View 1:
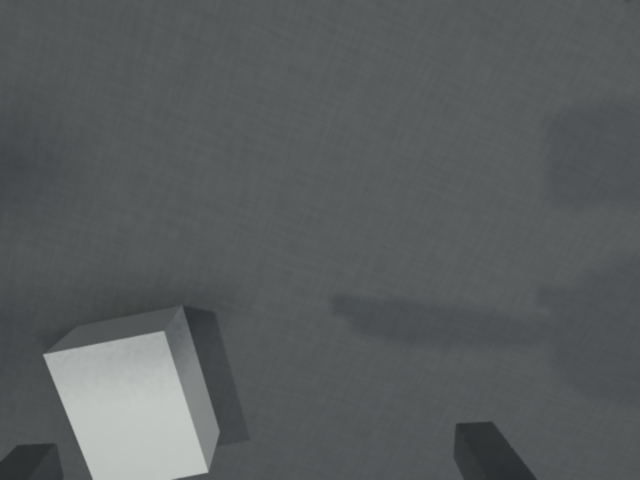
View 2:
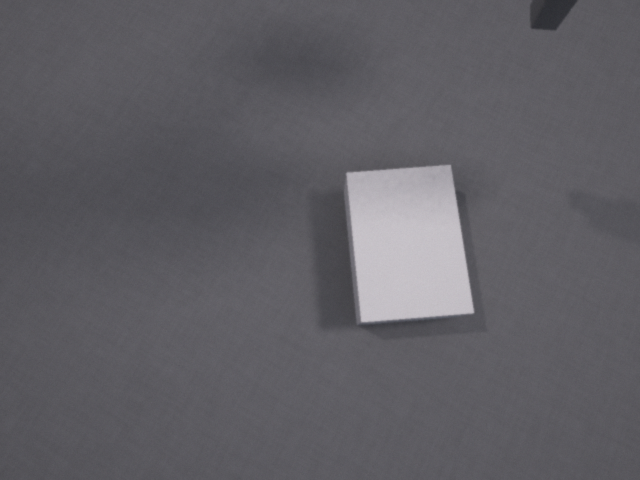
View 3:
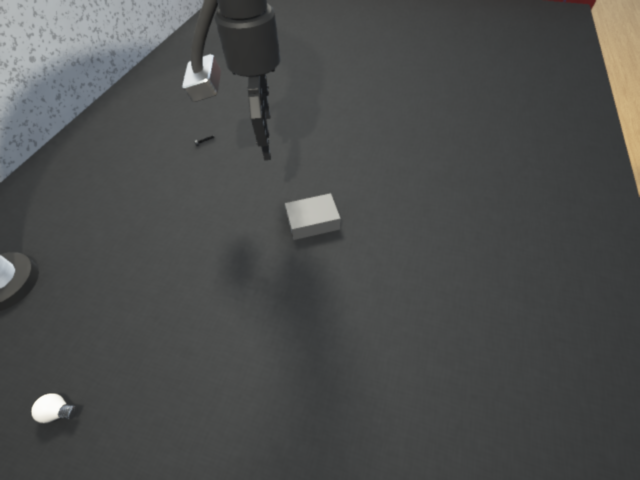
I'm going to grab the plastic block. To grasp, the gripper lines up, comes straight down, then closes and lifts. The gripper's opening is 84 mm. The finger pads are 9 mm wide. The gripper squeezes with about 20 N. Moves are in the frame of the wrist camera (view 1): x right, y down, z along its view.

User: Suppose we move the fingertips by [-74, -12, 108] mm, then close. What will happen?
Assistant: A finger catches its edge, and pushes it aside.
